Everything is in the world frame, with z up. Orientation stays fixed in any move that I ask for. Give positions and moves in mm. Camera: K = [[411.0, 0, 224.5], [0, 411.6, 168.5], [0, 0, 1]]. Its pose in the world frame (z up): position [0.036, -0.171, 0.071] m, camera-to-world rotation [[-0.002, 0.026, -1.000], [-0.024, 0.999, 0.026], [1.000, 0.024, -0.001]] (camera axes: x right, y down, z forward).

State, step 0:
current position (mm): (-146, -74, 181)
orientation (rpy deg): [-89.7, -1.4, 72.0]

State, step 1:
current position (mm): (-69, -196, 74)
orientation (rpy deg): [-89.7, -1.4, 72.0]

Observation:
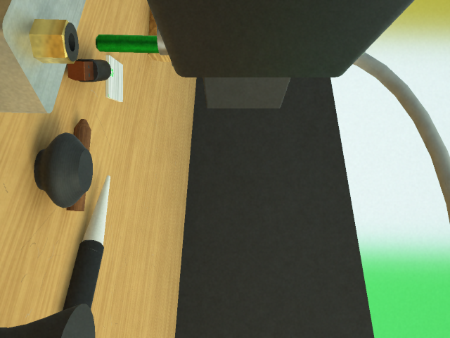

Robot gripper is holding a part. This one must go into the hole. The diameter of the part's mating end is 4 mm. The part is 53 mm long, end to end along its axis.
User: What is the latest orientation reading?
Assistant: [-89.7, -1.4, 72.0]

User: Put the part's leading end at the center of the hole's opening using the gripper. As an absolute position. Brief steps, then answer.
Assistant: Now at (-69, -196, 74)
Move by (-1, 0, -6)
x: -69 - 1 = -70
y: -196 + 0 = -196
z: 74 - 6 = 68
Answer: (-70, -196, 68)

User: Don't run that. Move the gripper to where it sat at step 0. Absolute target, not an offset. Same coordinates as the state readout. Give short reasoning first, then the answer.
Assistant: Now at (-69, -196, 74)
Move by (-77, 122, 107)
x: -69 - 77 = -146
y: -196 + 122 = -74
z: 74 + 107 = 181
Answer: (-146, -74, 181)
